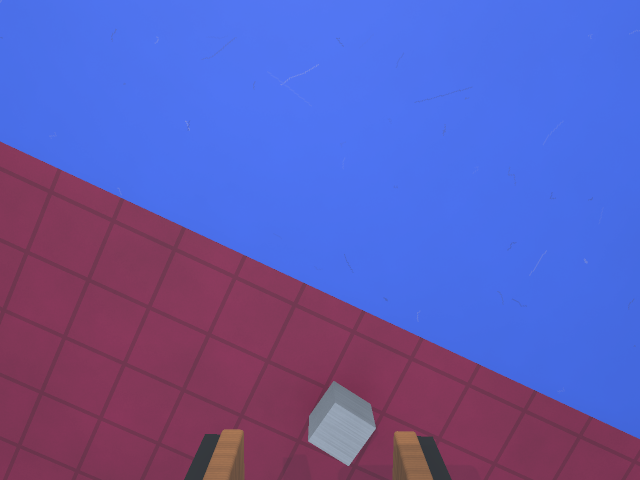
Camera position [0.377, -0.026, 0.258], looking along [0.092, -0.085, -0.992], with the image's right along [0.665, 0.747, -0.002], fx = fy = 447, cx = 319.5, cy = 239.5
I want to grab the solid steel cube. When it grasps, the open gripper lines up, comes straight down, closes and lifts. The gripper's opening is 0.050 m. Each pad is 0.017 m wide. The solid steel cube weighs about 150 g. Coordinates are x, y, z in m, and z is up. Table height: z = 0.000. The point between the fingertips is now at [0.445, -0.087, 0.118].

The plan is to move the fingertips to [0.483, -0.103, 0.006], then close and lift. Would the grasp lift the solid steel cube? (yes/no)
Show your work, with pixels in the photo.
Open fingertips: [300, 403] and [384, 404]
Their height above the table: 0.006 m
Way in: clear.
The fingers overlap it by 0.021 m from their tips.
Width at the pads: 0.035 m
Once gripped, the pads press on it about 10° from head-on.
Weight: about 150 g
Center of mass: [340, 421], 0.007 m horizontally from the middle of where it's gripped
The pads can hold that.
Answer: yes
